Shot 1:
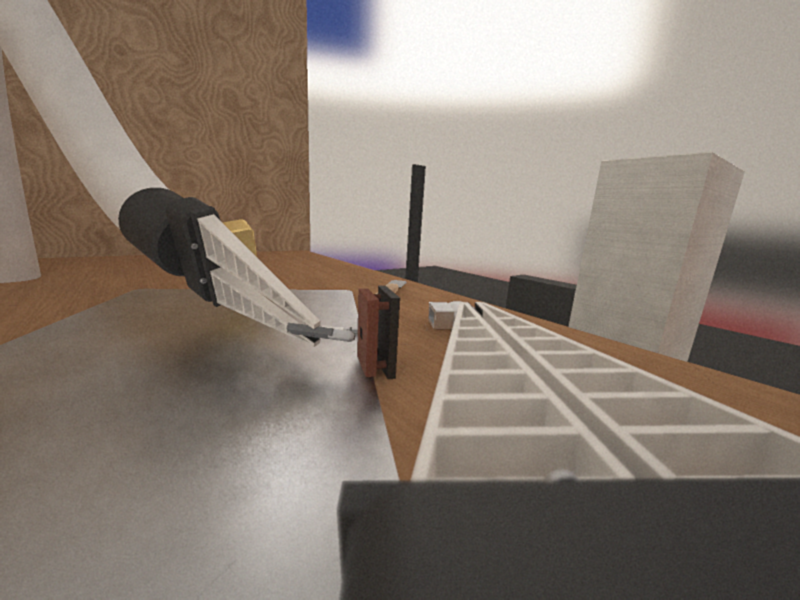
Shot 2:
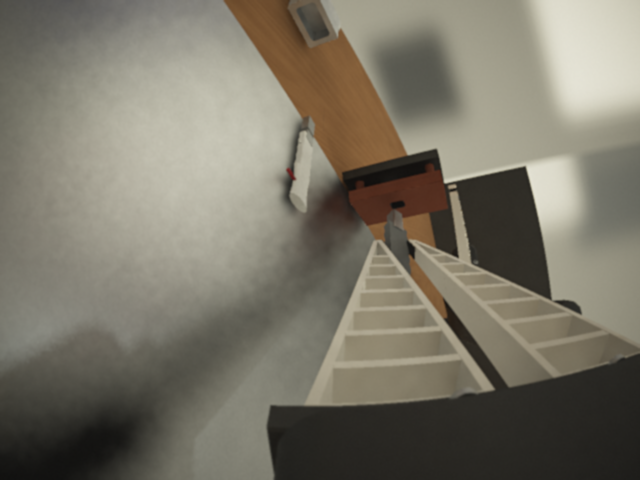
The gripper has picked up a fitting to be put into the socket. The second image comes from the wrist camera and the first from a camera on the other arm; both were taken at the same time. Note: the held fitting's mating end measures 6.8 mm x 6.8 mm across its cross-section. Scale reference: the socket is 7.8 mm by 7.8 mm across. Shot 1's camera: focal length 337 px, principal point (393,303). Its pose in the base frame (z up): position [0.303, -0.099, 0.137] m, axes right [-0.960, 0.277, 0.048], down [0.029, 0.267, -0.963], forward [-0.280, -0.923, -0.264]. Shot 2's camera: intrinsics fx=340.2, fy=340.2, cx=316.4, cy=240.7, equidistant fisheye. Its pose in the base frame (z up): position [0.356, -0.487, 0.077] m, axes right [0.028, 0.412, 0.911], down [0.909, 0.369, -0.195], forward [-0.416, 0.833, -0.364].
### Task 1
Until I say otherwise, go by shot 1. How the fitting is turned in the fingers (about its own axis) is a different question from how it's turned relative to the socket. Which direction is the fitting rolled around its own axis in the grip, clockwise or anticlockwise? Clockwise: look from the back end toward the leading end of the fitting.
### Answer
clockwise
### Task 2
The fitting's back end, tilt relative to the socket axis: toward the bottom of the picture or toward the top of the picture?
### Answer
up
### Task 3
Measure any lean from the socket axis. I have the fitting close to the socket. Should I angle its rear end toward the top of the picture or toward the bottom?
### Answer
Bottom
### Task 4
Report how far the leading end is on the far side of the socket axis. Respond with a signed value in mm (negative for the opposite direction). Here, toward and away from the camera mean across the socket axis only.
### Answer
1.0
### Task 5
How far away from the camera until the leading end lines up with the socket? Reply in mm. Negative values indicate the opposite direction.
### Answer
-1.0
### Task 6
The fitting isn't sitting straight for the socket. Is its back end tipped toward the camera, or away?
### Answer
Away
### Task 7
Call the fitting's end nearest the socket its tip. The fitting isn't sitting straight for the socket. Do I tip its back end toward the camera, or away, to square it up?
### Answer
Toward
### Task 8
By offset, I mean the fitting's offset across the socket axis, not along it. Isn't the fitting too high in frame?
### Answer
No
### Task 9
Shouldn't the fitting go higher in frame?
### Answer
Yes
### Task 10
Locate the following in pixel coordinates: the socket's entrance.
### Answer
(361,333)
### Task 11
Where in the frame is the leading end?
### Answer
(354,337)
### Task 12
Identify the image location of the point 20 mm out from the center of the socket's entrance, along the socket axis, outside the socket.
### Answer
(332,334)
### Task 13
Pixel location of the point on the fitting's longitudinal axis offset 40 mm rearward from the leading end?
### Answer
(300,329)
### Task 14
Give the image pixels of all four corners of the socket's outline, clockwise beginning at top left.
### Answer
(360,325), (362,329), (362,340), (360,336)
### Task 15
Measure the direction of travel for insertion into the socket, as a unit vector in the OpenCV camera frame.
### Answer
[0.96, -0.03, 0.28]
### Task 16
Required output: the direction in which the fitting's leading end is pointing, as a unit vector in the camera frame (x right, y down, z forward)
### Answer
[0.98, 0.11, -0.15]
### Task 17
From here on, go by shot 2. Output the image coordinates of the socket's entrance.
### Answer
(397,204)
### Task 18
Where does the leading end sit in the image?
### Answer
(394,212)
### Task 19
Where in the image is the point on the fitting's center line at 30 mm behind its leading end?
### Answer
(396,247)
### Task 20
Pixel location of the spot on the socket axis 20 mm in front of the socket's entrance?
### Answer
(402,236)
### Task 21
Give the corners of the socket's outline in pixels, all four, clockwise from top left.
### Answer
(389,203), (402,200), (405,206), (392,209)
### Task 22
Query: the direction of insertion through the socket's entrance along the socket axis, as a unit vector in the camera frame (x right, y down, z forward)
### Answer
[-0.03, -0.91, 0.42]
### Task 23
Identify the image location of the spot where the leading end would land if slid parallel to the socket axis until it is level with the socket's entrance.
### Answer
(393,205)
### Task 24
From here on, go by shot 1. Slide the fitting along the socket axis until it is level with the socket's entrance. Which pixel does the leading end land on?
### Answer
(361,336)
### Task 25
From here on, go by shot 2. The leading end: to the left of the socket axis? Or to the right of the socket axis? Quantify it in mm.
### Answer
left, 2.7 mm
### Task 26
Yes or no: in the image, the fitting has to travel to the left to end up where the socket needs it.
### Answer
No
